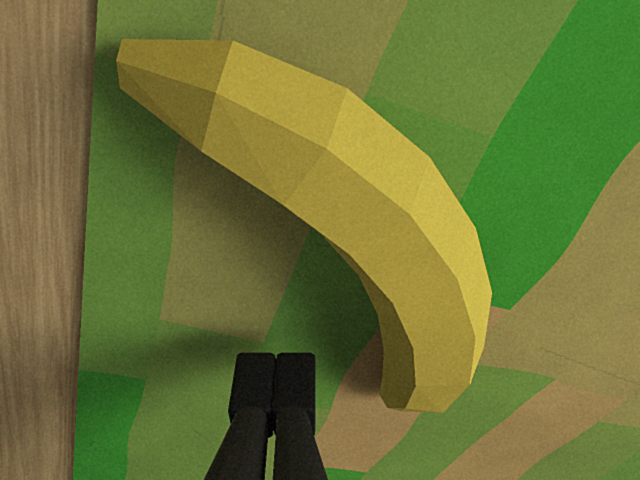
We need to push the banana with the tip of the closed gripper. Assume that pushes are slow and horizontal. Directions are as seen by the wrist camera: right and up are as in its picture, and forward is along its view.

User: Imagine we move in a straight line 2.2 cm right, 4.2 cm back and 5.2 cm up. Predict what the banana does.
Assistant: It slides, and turns clockwise by about 25° (seen from above).

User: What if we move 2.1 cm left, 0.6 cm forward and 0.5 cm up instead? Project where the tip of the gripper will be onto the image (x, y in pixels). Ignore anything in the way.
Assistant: (202, 343)
